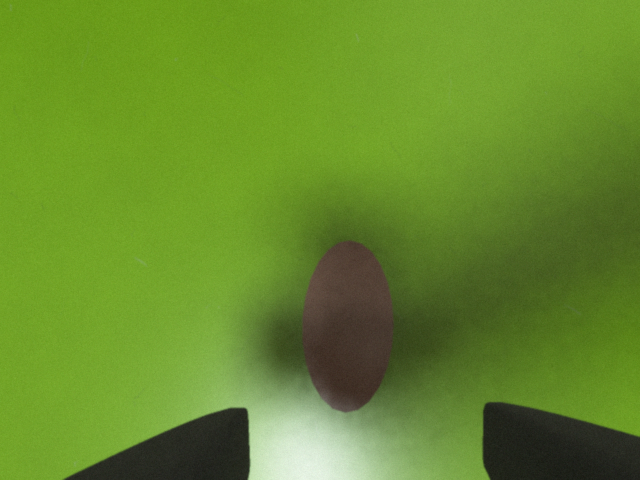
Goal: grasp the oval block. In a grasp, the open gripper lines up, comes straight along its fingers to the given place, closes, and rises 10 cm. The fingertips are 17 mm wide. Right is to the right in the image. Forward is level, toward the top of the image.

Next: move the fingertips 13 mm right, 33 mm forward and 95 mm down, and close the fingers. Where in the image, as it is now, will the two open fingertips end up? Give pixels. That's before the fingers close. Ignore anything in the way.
(313, 323) and (426, 320)

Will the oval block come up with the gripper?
No
